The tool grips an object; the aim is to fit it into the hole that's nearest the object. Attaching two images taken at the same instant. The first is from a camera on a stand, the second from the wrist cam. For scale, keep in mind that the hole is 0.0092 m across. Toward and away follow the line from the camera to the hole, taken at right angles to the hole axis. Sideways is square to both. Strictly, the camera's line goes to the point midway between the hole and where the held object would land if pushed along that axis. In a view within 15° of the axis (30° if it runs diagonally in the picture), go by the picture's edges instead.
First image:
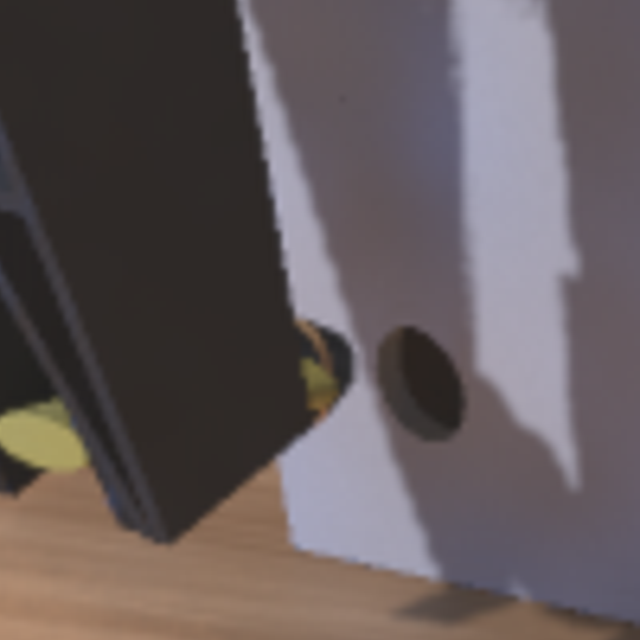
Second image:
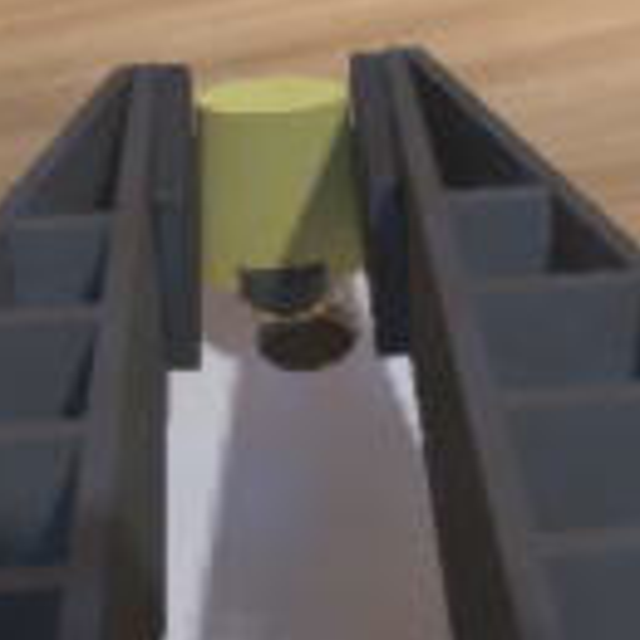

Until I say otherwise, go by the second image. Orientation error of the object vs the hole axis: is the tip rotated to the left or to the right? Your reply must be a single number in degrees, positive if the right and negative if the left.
-3

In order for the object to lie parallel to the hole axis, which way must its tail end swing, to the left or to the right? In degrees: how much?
3° left

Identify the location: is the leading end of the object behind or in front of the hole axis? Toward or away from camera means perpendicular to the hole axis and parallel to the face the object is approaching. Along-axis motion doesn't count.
in front

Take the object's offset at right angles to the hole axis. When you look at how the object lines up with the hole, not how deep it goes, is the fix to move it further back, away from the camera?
Yes

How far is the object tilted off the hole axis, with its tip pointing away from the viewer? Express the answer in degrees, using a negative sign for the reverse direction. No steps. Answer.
8
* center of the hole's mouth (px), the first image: x=420, y=384
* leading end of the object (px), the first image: x=336, y=361
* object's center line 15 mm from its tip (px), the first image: x=170, y=406
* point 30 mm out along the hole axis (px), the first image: x=119, y=539
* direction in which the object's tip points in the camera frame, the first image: [0.67, -0.14, 0.73]
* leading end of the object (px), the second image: x=285, y=309
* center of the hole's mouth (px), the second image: x=306, y=334
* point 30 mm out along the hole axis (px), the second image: x=266, y=69
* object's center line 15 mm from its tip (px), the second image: x=277, y=193
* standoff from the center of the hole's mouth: 8.7 mm
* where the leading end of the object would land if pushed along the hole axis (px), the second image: x=297, y=380
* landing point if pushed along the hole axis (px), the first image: x=419, y=318

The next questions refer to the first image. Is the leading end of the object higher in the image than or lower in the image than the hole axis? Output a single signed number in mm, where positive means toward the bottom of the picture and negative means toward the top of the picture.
-4.3

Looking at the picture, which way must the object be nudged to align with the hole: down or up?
Down
